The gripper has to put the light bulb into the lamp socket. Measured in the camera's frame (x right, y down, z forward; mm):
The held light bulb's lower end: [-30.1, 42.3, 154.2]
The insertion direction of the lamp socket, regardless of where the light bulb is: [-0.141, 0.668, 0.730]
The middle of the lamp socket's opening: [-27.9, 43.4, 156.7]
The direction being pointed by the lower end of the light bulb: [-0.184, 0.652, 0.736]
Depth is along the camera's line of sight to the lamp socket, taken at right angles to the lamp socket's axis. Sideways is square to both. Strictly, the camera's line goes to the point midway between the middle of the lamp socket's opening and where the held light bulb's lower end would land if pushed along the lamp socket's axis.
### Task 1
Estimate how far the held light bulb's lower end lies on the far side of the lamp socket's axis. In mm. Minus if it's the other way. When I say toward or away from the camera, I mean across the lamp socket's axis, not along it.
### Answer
0

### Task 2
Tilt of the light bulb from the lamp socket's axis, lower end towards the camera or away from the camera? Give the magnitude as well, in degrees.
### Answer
Away, 1°

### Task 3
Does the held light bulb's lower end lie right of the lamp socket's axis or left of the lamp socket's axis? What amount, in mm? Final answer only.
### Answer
Left, 3 mm

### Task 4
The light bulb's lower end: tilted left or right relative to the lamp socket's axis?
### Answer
Left
